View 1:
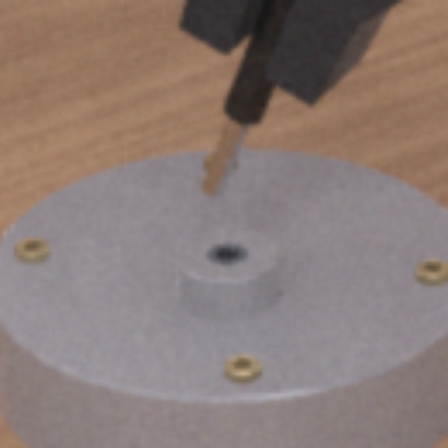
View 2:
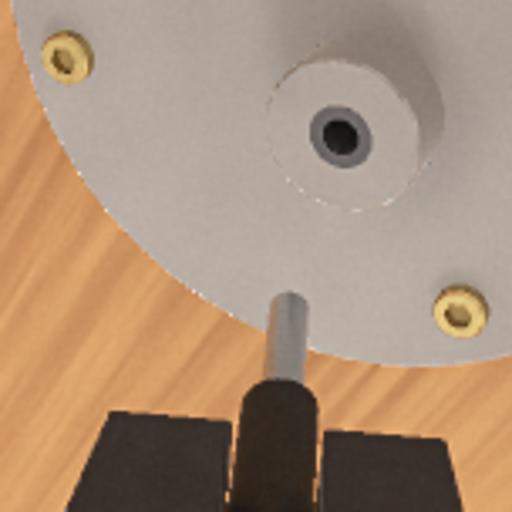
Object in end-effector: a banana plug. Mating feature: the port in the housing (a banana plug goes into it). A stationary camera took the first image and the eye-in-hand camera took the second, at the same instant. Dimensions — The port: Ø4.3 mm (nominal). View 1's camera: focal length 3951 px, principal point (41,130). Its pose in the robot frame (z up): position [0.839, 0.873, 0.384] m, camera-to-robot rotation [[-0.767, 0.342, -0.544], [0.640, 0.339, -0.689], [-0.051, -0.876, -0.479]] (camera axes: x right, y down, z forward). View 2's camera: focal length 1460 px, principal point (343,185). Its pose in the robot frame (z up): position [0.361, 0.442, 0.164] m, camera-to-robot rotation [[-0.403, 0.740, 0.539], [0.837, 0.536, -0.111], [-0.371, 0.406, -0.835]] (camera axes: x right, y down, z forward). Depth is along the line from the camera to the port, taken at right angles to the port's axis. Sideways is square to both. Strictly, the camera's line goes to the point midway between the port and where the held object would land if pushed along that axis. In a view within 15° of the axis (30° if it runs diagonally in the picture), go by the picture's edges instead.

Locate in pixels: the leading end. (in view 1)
(211,192)
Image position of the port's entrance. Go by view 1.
(227,254)
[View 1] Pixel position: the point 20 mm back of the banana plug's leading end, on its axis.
(246,103)
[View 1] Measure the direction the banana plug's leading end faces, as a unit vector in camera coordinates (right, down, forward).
[-0.27, 0.76, 0.60]
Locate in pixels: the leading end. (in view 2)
(289,305)
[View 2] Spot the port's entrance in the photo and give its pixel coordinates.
(340,137)
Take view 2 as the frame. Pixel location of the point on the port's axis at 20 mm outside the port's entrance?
(263,215)
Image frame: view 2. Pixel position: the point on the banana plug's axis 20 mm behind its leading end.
(278,424)
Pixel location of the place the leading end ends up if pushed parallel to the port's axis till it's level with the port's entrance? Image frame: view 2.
(356,226)
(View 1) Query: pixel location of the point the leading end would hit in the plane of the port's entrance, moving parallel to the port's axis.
(214,285)
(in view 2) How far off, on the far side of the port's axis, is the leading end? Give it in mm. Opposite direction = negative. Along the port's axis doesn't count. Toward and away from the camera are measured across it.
+7
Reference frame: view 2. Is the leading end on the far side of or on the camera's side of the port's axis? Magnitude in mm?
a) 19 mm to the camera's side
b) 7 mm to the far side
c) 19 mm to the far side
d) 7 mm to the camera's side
b
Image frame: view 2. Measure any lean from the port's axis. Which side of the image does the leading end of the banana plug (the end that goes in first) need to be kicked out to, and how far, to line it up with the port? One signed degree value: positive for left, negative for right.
-17°
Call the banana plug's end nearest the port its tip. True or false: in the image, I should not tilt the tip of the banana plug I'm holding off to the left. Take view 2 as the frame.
True
